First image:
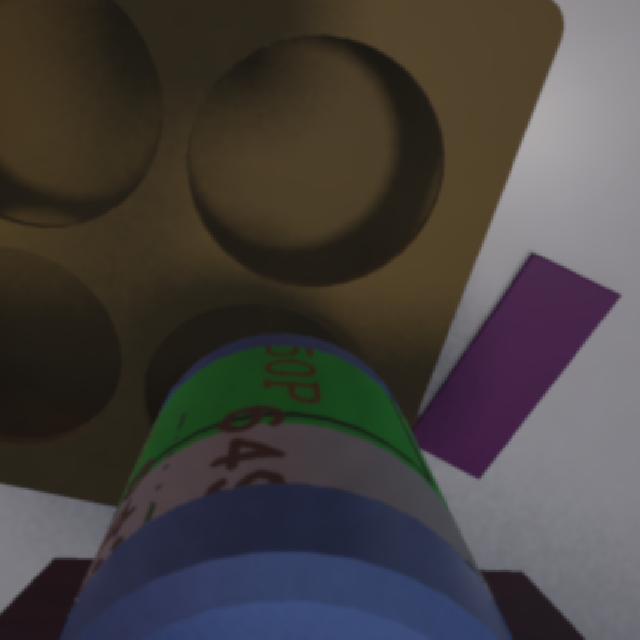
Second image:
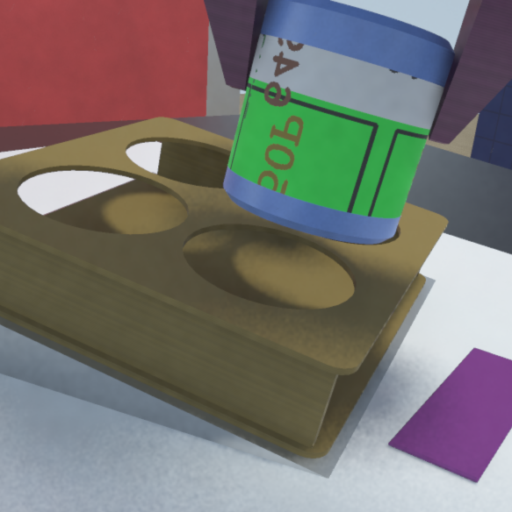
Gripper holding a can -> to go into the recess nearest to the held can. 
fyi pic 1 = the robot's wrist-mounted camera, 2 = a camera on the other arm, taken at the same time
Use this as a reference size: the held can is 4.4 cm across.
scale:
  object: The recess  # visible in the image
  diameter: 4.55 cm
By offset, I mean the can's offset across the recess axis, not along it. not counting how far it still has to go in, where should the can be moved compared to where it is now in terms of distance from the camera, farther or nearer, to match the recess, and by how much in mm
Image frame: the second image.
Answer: nearer, 2 mm

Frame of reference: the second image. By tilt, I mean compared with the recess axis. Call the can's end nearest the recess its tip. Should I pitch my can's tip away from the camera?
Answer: Yes.

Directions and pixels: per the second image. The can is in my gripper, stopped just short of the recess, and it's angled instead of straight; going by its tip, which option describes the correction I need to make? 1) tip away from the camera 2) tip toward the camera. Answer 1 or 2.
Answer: 1

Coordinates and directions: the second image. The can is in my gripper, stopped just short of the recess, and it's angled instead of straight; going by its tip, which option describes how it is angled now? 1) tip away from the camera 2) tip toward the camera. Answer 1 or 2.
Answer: 2

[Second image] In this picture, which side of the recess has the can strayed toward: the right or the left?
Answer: It has strayed toward the right.
